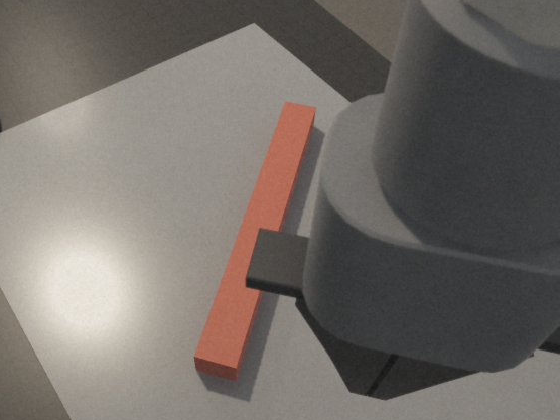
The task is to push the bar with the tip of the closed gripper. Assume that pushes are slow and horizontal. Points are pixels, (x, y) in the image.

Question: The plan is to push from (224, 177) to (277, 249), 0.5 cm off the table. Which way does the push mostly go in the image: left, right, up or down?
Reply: down

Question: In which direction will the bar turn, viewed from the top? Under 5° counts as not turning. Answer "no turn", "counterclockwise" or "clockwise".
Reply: no turn
